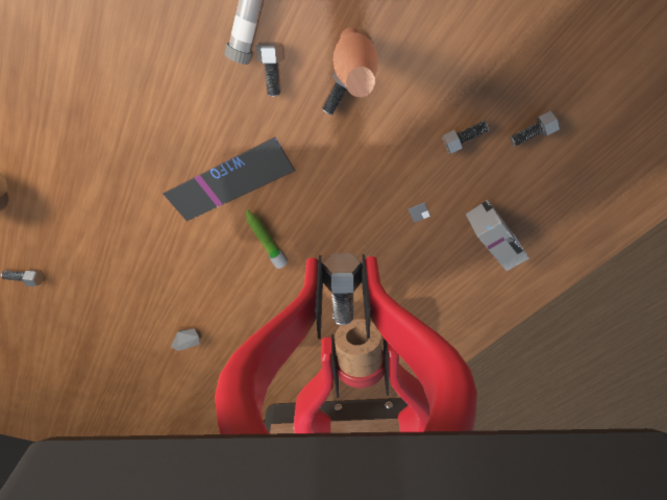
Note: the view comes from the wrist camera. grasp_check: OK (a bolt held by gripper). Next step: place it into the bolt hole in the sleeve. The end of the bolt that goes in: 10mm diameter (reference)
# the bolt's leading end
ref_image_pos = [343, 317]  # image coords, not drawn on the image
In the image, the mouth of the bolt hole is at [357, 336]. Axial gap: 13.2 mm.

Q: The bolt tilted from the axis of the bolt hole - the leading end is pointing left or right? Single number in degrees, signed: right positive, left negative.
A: -4
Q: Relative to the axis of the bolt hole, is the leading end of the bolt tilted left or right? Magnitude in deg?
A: 4 degrees left
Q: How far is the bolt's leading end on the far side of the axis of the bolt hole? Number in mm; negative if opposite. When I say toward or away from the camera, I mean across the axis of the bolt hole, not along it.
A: 0
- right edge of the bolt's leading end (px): [353, 317]
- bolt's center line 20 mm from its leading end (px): [342, 285]
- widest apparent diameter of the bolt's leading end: 20 px
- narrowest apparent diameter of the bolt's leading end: 15 px
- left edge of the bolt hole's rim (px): [346, 337]
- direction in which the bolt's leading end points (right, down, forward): [0.03, 0.81, 0.58]
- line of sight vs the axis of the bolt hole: 42 degrees
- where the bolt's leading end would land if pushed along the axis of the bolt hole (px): [345, 336]
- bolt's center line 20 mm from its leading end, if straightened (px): [338, 285]
